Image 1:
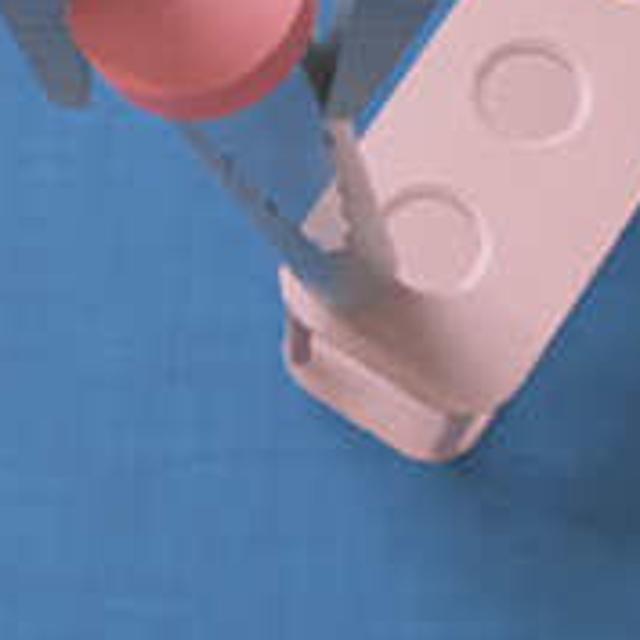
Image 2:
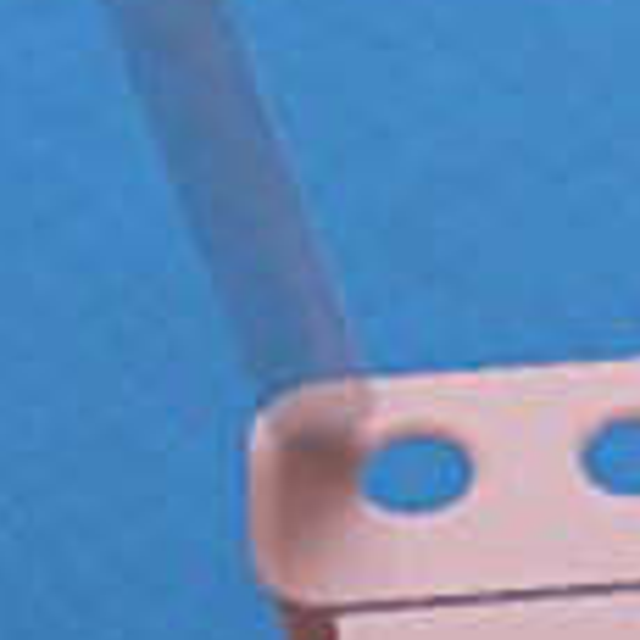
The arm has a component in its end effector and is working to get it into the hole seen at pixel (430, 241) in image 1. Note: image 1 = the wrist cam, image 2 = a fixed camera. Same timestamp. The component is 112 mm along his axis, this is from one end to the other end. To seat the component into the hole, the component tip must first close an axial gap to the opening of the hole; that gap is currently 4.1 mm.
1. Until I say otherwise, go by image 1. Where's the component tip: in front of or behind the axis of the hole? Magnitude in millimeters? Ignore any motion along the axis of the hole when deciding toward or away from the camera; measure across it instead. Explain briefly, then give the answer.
Image 1: tip at (349, 267), hole at (430, 241)
Image 2: tip at (324, 417), hole at (415, 470)
Let g be the gap along the axis, d the offset away from image 1's camera, and s the offset to the right in image 1
s ≈ -12.4 mm
In image 1 it looks -7.9 mm out along the axis: 0.34 g + 0.94 d + 0.08 s = -7.9
In image 2 it looks 9.3 mm out along the axis: 0.72 g + 0.21 d - 0.66 s = 9.3
Solving: g = 4.1 mm, d = -8.8 mm
=> in front, 8.8 mm

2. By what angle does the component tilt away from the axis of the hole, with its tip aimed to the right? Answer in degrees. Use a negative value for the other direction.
7

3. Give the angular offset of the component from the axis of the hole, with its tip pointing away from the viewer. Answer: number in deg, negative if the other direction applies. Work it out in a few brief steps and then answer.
Tip at (349, 267)
50 mm back along its center line: (303, 187)
If it were straight, that would be at (365, 145)
The difference has a component of 51.2 px toward the viewer
At about 7.45 px/mm, that's 51.2 / 7.45 = 6.9 mm
Its top leans asin(6.9 / 50) = 8° that way, so its tip points away from the viewer
=> 8

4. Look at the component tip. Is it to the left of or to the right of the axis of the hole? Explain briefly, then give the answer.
Tip at (349, 267), hole at (430, 241)
Gap along the axis ≈ 4.1 mm
Pushed straight in, it lands at (348, 275)
Its miss has a component of 72.9 px to the left
Scale that way ≈ 5.88 px/mm
Offset = 72.9 / 5.88 = 12.4 mm
=> left

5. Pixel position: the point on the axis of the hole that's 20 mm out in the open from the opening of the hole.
(444, 199)

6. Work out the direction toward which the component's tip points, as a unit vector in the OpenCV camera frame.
[0.20, 0.08, 0.98]

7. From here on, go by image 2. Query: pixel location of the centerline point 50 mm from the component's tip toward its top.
(220, 144)

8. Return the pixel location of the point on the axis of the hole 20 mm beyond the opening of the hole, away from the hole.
(402, 370)

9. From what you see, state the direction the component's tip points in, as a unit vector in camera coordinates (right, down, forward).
[0.17, 0.65, 0.74]

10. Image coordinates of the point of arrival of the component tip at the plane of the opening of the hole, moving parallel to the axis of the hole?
(327, 437)
